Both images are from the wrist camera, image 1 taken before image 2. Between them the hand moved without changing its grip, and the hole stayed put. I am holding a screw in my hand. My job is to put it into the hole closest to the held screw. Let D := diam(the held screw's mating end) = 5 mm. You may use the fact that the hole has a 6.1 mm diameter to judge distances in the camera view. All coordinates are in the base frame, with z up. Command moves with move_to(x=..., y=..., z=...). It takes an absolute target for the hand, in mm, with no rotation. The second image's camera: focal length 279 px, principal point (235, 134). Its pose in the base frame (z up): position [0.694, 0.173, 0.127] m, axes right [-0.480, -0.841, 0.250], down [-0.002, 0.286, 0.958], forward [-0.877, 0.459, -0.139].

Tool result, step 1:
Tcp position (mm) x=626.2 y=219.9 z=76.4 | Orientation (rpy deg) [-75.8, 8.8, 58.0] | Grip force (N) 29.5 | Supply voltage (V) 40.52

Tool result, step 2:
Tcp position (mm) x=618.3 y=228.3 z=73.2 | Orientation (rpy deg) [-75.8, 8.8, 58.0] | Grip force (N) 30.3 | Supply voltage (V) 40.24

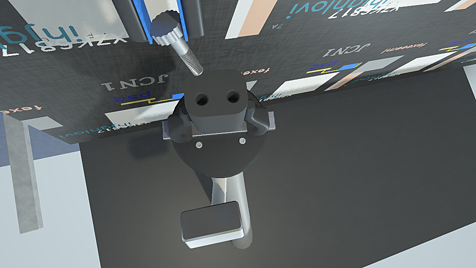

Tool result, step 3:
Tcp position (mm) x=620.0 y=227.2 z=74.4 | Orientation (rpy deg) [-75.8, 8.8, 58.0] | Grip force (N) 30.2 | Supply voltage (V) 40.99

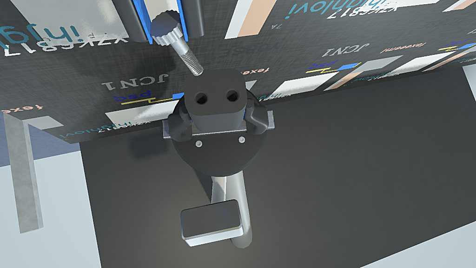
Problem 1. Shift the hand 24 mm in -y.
move_to(x=620.0, y=203.2, z=74.4)
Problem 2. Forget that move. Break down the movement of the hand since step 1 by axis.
x=-6.2 y=7.3 z=-2.0
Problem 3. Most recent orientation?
[-75.8, 8.8, 58.0]
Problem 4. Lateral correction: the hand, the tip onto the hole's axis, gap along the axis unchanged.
move_to(x=620.9, y=228.5, z=75.7)
